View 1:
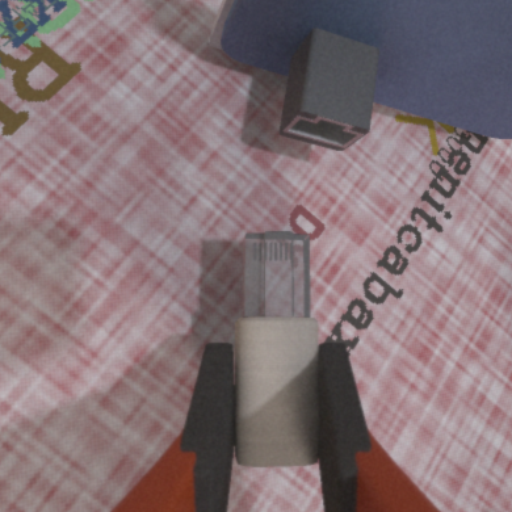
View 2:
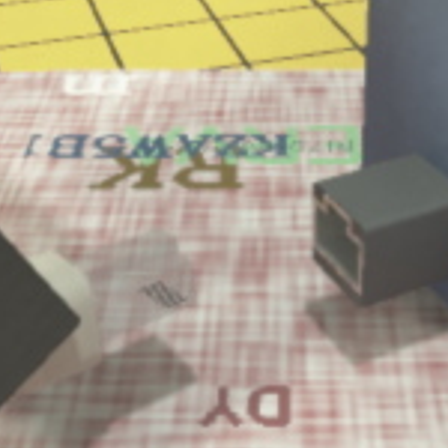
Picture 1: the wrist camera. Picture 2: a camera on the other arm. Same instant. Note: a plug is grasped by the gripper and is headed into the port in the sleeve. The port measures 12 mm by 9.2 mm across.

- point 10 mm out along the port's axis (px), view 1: (315, 180)
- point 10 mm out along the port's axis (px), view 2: (274, 264)
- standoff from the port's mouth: 22.5 mm
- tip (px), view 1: (275, 236)
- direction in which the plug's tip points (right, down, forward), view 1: [0.00, -0.97, 0.23]
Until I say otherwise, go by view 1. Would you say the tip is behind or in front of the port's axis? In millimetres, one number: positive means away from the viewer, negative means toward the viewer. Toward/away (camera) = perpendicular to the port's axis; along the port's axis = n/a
-1.6
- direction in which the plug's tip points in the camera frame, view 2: [0.81, -0.29, 0.51]
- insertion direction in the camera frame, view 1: [0.15, -0.96, 0.25]
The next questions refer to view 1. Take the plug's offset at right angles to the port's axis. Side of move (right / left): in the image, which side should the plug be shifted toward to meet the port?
Right
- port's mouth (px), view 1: (322, 132)
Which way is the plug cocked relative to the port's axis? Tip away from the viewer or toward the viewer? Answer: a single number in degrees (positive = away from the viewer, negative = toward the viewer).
-1
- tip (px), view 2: (173, 267)
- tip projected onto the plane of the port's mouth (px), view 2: (315, 225)
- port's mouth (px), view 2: (336, 244)
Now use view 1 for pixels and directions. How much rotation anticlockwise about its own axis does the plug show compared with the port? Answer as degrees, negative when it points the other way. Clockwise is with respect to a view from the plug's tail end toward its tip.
11
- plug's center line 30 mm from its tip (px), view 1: (275, 407)
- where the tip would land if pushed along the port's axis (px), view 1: (293, 125)
